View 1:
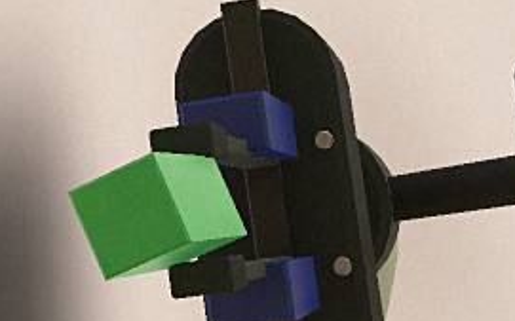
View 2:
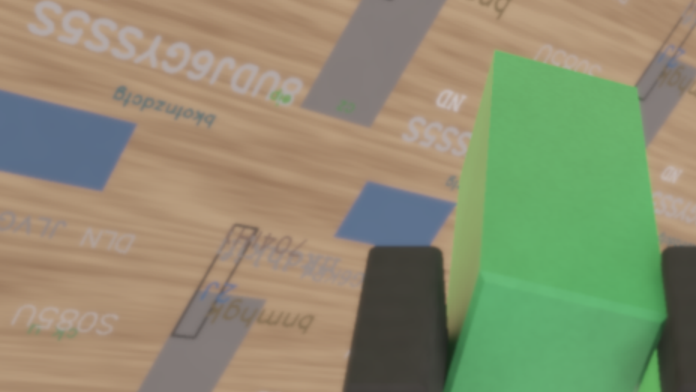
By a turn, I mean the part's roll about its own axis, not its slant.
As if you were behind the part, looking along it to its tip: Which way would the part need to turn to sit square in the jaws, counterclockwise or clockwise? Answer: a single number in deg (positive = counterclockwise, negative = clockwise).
16

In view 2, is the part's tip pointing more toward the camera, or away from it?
Away

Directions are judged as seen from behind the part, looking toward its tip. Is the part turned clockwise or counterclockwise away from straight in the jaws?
Clockwise

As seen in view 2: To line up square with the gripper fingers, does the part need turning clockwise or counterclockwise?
Counterclockwise

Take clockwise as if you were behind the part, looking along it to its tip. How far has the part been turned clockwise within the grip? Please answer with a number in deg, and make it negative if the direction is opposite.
16
